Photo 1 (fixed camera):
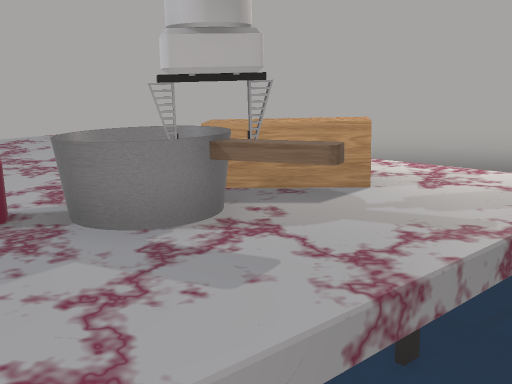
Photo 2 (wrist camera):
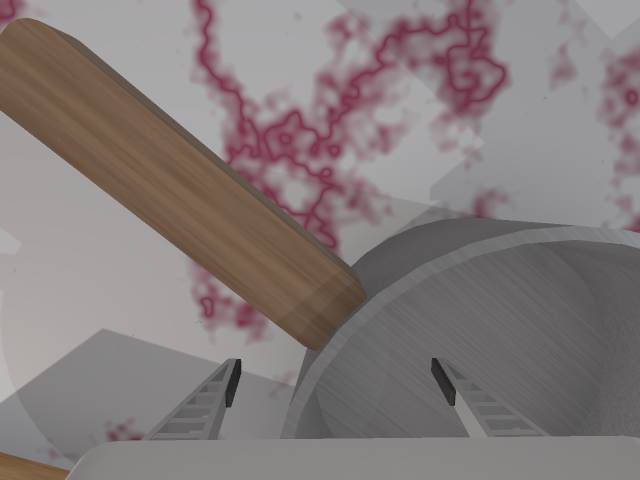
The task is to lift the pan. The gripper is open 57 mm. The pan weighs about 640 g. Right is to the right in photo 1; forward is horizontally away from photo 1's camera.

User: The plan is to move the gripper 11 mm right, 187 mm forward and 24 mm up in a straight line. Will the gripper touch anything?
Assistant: Yes
